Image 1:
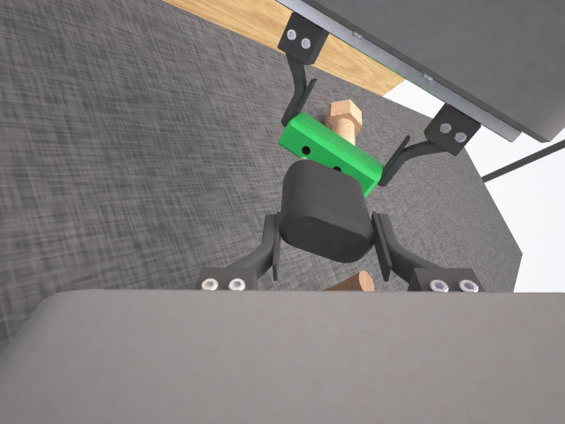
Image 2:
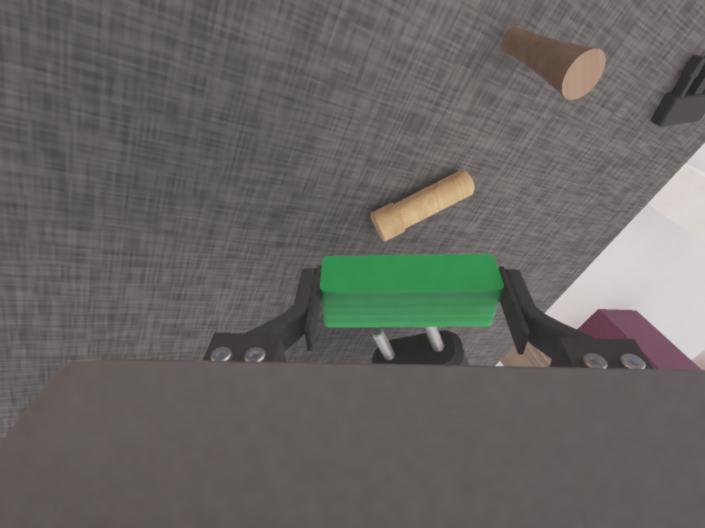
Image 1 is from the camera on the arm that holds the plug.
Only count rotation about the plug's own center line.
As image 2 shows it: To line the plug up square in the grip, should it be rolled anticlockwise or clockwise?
clockwise
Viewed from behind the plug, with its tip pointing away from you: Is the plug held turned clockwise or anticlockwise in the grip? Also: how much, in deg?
26° clockwise
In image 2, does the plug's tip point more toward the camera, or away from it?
toward
